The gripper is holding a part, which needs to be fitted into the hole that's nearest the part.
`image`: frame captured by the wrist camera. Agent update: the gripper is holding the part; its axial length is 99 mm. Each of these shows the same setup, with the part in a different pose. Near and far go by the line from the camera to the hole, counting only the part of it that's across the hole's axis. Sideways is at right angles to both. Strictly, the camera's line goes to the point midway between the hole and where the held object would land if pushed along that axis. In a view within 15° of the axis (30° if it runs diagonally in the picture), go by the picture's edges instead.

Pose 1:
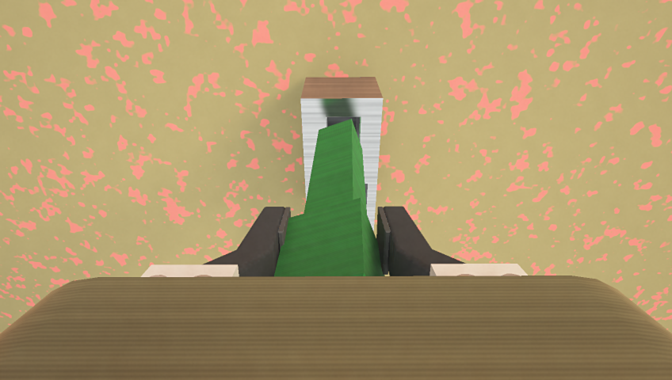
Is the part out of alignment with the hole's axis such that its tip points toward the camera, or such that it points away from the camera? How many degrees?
0 deg
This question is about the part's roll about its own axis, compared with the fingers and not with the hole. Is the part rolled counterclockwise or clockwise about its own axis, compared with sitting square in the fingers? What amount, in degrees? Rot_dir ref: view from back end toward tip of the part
20 deg counterclockwise
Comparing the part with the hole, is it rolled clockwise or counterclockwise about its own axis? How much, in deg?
20 deg counterclockwise
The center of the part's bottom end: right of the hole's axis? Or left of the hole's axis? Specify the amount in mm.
1.3 mm left
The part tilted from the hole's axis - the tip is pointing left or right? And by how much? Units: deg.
2 deg right
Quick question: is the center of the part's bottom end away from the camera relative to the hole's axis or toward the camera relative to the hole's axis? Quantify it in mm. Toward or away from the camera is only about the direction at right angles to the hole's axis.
3.8 mm toward
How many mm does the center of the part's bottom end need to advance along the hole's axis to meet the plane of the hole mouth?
15.9 mm

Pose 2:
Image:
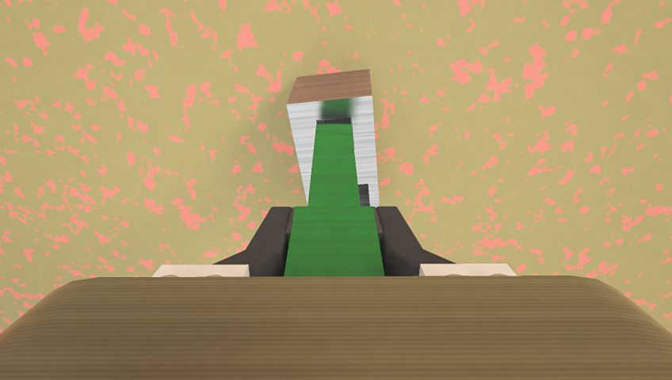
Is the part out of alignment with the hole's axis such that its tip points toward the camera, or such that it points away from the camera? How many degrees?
4 deg away
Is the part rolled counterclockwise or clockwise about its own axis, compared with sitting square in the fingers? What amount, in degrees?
0 deg
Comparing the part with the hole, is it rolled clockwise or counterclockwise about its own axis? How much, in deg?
7 deg clockwise
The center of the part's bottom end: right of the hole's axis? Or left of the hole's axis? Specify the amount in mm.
0.4 mm left
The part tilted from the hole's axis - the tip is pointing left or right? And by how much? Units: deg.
2 deg left
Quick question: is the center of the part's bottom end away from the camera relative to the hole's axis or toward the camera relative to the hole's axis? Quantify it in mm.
1.5 mm toward
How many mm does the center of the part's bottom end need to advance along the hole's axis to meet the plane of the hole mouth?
7.9 mm

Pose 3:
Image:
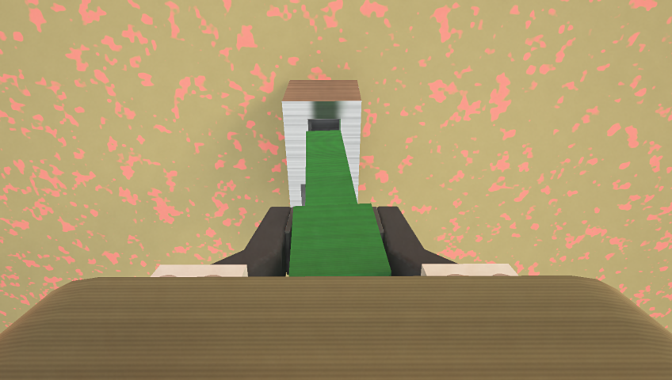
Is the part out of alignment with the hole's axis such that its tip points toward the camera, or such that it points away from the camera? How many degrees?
3 deg away
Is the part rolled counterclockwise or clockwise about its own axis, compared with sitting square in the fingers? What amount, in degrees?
0 deg
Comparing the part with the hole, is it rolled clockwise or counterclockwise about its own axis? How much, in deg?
0 deg
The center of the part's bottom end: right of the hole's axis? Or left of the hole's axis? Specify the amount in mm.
0.1 mm right
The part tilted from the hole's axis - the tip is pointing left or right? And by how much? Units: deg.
3 deg left
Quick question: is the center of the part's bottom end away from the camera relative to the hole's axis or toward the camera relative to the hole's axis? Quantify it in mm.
3.2 mm toward
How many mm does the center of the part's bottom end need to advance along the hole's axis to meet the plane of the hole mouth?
21.0 mm

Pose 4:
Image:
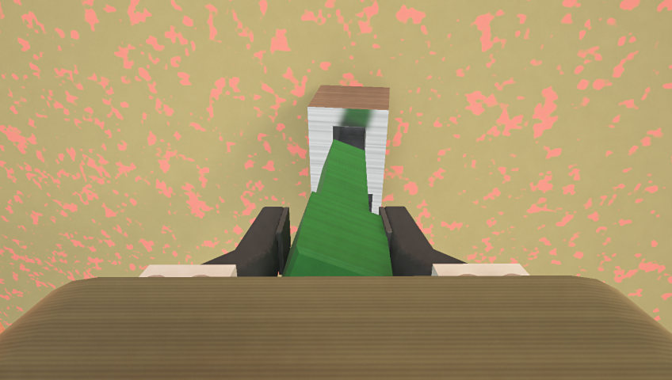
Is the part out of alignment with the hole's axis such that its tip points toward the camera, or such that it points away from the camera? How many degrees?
9 deg away
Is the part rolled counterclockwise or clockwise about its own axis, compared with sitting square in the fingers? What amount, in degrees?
20 deg clockwise
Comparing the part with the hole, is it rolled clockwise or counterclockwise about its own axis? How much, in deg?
19 deg clockwise
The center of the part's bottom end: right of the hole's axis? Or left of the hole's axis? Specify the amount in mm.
0.3 mm left
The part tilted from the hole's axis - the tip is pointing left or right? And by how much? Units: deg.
3 deg left
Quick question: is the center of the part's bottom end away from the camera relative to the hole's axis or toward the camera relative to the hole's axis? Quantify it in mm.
1.9 mm away
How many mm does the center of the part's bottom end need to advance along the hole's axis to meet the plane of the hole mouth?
15.8 mm

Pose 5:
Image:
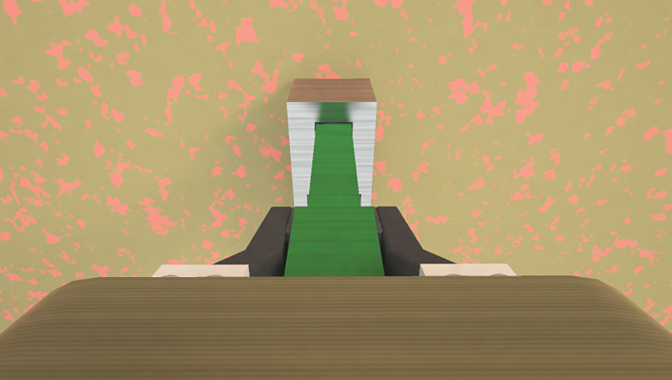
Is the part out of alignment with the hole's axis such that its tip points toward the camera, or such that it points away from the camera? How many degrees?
0 deg
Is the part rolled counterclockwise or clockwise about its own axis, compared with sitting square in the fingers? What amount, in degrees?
0 deg
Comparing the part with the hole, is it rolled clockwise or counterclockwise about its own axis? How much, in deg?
0 deg
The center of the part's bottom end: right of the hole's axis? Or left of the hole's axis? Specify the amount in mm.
0.0 mm
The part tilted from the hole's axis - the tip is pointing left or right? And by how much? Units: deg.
0 deg
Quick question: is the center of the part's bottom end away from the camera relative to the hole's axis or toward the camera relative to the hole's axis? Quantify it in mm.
0.0 mm
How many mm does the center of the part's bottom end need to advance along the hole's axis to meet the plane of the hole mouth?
0.2 mm

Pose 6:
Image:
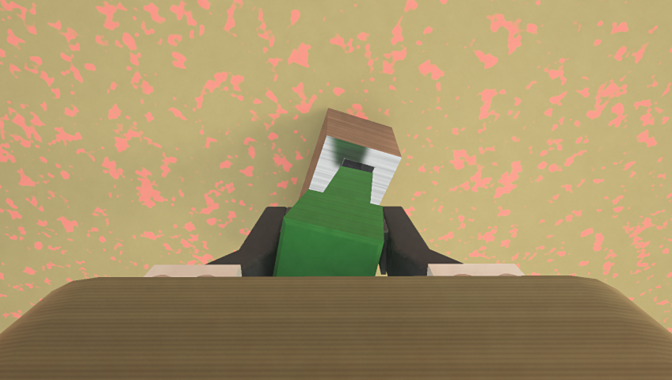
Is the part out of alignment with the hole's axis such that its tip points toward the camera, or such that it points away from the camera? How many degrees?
21 deg away
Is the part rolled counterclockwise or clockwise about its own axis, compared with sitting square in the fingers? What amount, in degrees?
12 deg clockwise
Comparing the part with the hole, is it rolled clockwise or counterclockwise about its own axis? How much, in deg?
7 deg counterclockwise
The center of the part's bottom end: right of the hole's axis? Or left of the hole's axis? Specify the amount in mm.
0.8 mm left
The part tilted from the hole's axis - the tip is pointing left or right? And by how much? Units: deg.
5 deg right
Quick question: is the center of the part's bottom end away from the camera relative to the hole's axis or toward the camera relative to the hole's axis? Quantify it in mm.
3.4 mm toward
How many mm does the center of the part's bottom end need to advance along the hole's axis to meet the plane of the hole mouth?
13.3 mm

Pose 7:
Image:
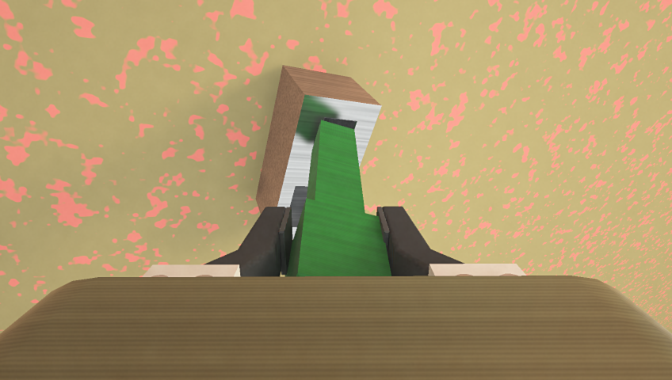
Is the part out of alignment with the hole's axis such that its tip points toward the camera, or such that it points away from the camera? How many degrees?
17 deg away
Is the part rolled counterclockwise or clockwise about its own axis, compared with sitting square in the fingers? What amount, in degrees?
17 deg clockwise
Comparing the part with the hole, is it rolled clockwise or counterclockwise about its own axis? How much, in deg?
1 deg clockwise
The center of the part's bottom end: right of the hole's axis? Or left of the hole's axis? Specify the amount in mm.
2.4 mm left
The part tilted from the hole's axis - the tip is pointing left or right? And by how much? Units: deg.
14 deg right
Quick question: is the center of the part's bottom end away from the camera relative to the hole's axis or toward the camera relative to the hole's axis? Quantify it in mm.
3.2 mm toward
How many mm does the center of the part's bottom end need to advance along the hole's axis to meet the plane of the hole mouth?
5.5 mm

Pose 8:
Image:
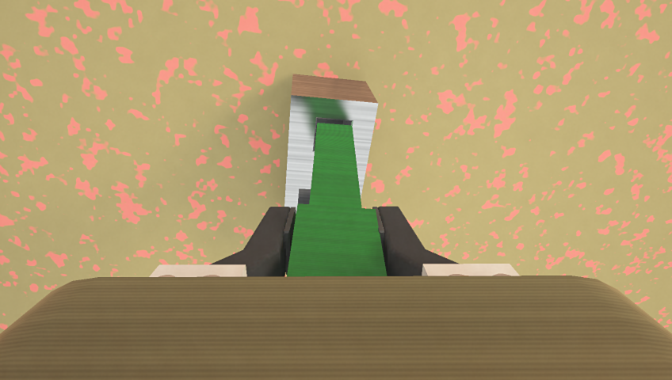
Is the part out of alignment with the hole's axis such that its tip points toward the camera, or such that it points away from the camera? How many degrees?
0 deg
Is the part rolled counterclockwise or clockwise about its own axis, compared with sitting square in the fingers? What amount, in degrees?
5 deg clockwise
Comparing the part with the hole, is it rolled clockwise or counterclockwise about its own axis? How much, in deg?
2 deg counterclockwise
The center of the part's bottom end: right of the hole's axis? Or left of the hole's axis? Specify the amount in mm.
0.0 mm
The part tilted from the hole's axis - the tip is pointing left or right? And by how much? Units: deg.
4 deg right
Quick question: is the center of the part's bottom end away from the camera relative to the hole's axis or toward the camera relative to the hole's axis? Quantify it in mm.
0.1 mm toward
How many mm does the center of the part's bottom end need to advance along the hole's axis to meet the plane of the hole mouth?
4.3 mm
